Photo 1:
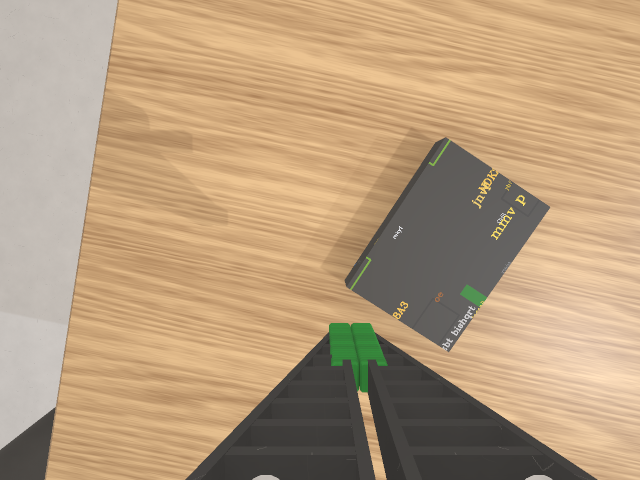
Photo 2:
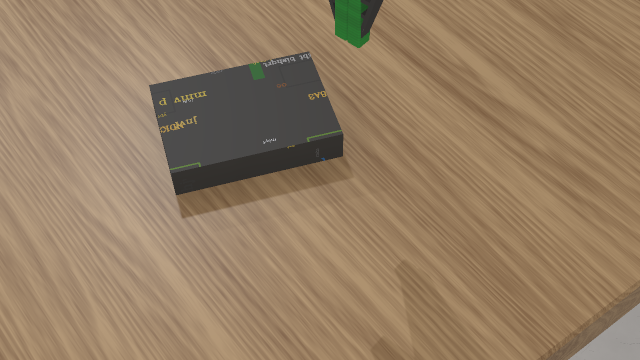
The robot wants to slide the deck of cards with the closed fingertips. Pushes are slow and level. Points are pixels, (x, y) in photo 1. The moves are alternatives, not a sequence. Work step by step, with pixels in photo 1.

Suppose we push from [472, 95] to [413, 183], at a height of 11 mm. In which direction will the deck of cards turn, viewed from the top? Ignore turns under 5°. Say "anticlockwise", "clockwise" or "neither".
Center of mass: [442, 245]
Looking along the push, its line passes 32 mm right of the center of mass.
Pushing on the right turns it counterclockwise.
Answer: anticlockwise

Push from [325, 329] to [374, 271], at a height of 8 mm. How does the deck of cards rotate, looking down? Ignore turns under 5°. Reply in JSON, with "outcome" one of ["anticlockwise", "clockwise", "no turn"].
Center of mass: [442, 245]
Looking along the push, its line passes 18 mm left of the center of mass.
Pushing on the left turns it clockwise.
Answer: {"outcome": "clockwise"}

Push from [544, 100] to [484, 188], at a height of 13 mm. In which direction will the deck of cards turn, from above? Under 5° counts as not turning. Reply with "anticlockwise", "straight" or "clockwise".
Center of mass: [442, 245]
Looking along the push, its line passes 1 mm left of the center of mass.
That leaves almost no lever to turn it.
Answer: straight

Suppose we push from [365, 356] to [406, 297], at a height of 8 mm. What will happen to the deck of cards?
Center of mass: [442, 245]
The line of the push goes through the center of mass.
That leaves almost no lever to turn it.
Answer: It slides along with almost no turn.

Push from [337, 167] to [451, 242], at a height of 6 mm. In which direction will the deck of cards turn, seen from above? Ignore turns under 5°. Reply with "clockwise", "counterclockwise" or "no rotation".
Center of mass: [442, 245]
Looking along the push, its line passes 5 mm left of the center of mass.
Pushing on the left turns it clockwise.
Answer: clockwise
